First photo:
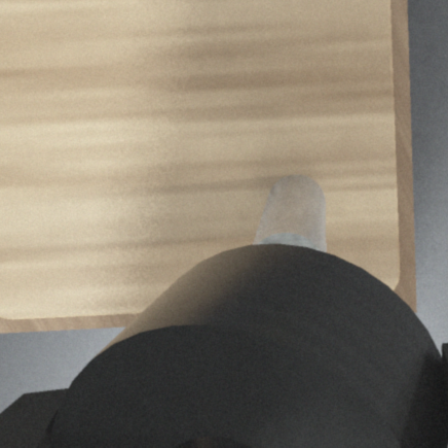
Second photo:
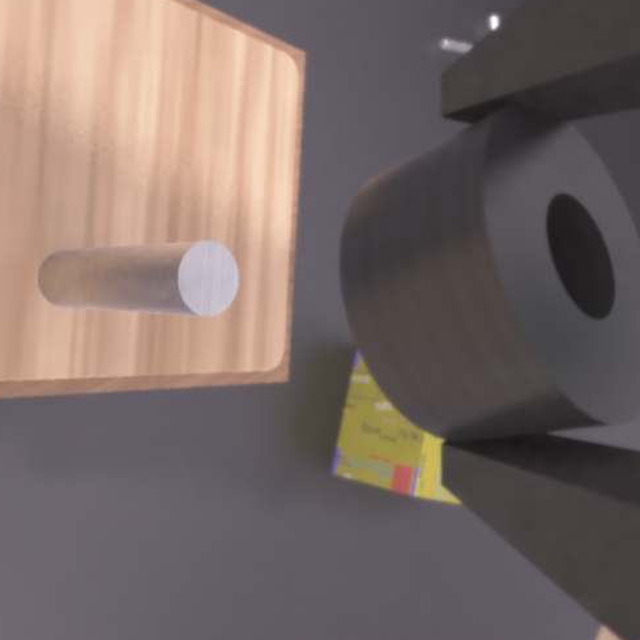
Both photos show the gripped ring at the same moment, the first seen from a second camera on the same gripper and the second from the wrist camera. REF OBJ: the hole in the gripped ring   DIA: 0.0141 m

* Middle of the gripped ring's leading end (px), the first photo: (291, 393)
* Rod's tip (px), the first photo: (286, 271)
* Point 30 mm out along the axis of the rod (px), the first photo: (275, 339)
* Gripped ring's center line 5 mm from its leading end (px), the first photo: (277, 418)
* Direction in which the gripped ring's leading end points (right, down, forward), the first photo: [0.26, -0.30, 0.92]
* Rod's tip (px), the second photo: (209, 278)
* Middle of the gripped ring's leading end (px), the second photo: (439, 299)
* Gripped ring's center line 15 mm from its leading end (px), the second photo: (546, 266)
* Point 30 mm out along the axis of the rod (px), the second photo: (338, 278)
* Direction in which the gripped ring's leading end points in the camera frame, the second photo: [-0.66, 0.27, 0.70]
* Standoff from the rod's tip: 46.8 mm
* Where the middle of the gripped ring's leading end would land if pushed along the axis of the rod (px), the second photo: (210, 294)
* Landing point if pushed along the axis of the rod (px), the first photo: (302, 268)
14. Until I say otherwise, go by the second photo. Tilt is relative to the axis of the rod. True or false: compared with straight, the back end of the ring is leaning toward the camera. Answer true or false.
true
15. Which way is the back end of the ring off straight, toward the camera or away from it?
Toward the camera, by 4.5°.
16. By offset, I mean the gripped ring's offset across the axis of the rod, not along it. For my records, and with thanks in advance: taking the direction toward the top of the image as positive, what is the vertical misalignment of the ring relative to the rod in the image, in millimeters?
-2.7 mm
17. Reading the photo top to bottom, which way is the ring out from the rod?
Toward the bottom
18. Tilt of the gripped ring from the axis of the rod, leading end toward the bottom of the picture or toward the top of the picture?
Down
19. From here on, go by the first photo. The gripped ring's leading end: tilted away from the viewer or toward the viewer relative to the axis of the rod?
Toward
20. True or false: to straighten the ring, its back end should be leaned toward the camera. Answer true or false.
true
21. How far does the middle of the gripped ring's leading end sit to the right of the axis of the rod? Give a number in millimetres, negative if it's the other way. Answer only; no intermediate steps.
2.6
